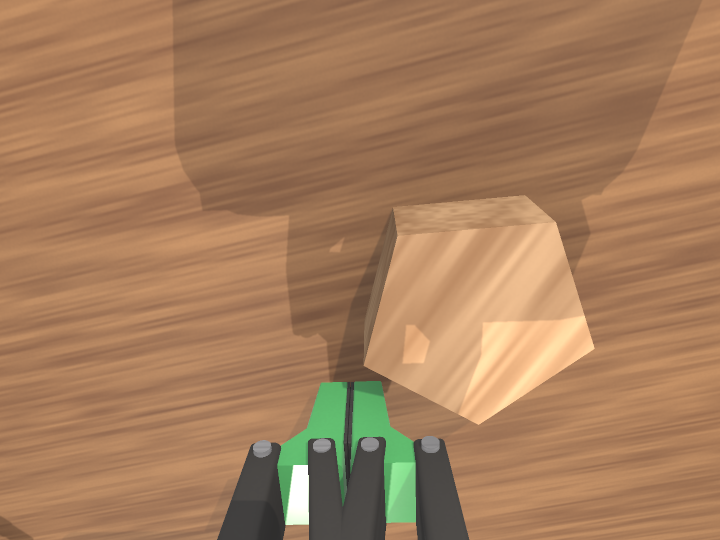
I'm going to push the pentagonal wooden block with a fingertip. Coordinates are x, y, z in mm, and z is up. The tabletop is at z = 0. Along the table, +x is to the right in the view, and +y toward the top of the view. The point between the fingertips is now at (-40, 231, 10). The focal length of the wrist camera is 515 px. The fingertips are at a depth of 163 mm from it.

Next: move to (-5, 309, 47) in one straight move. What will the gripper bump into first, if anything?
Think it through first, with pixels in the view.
Path of the gripper's tip: (352, 408) to (529, 194)
Height above the table: 10 mm to 47 mm
After 10 mm, a finger hits the pentagonal wooden block at (409, 388).
Answer: The pentagonal wooden block
